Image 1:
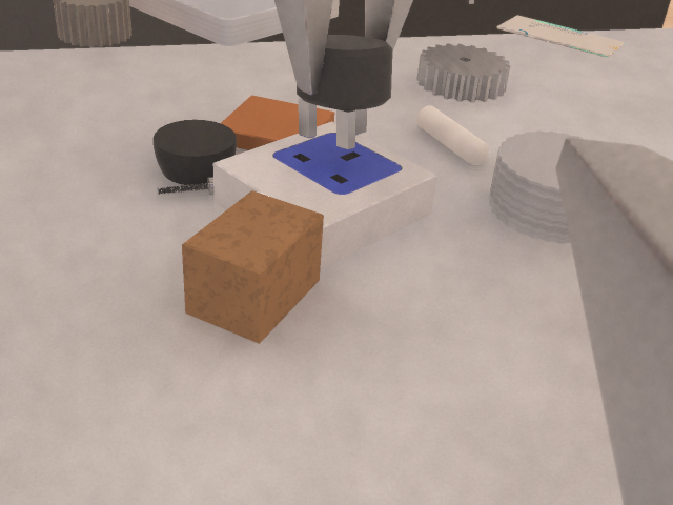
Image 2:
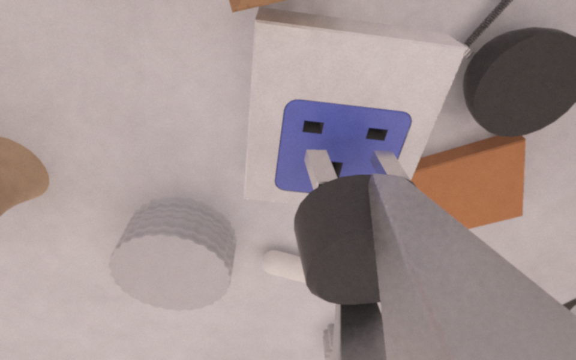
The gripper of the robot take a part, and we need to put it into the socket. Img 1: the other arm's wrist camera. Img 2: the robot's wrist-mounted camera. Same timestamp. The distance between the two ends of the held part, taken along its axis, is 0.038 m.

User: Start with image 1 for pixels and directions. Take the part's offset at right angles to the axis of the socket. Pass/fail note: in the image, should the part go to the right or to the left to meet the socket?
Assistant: To the left

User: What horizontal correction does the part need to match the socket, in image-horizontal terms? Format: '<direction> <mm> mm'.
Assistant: left 2 mm

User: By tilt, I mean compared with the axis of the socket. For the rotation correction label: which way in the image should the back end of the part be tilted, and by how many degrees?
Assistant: Right, 4°

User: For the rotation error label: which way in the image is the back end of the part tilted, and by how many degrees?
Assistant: Left, 4°

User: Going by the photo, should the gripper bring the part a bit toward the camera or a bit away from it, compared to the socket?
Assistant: A bit toward the camera, 2 mm.

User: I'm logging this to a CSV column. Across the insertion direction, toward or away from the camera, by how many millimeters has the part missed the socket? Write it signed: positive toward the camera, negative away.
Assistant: -2

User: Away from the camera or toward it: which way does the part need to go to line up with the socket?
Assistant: toward

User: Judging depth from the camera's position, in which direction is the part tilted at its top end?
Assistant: Away from the camera's position

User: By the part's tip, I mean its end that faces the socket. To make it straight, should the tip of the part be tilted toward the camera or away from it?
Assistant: The tip should be tilted 9° away from the camera.
